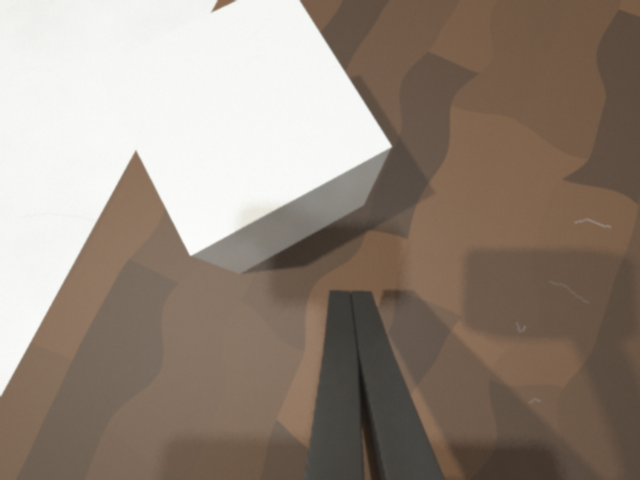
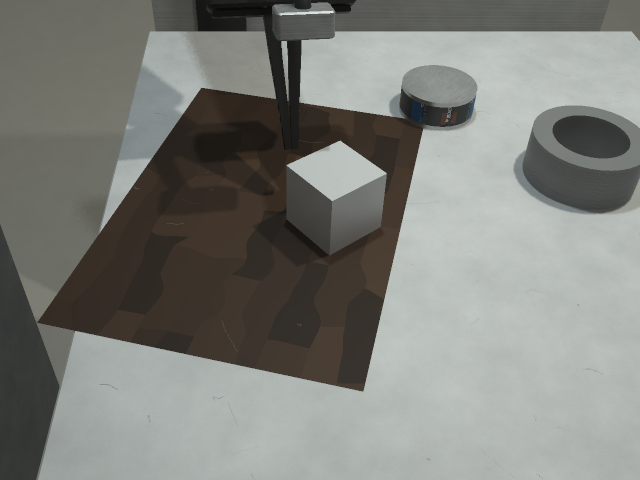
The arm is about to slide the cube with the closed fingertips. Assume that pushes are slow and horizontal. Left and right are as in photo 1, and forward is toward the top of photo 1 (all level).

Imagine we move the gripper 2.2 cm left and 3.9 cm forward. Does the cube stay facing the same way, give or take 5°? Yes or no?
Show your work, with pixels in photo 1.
The push goes from [349, 307] to [280, 186].
In photo 1, it goes mostly up.
The center of mass is at [258, 151]. Projected to the push's height, it's at [250, 131].
The push's line passes through the center of mass.
Pushing up, through the center of mass, slides it with almost no turn.
Answer: Yes
